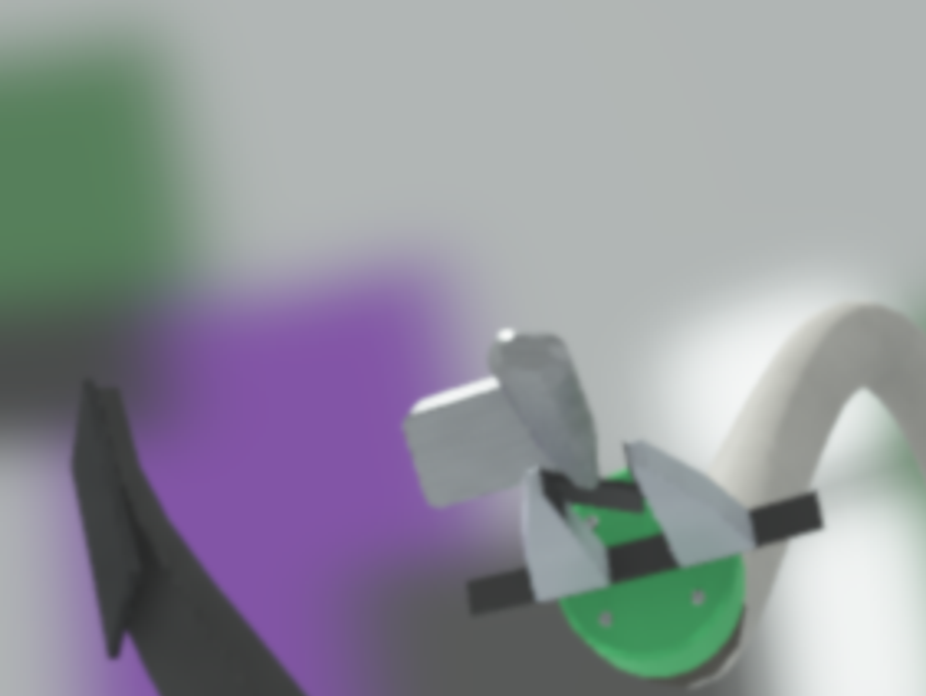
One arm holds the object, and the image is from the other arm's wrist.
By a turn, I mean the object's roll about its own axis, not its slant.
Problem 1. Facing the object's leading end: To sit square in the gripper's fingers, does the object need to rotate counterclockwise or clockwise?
counterclockwise

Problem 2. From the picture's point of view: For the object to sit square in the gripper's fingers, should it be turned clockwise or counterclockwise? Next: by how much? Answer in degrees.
counterclockwise, 20.7°

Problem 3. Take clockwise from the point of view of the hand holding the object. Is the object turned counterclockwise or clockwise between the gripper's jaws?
counterclockwise

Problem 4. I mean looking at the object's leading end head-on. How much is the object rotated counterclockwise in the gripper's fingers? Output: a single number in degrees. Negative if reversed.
-20.7
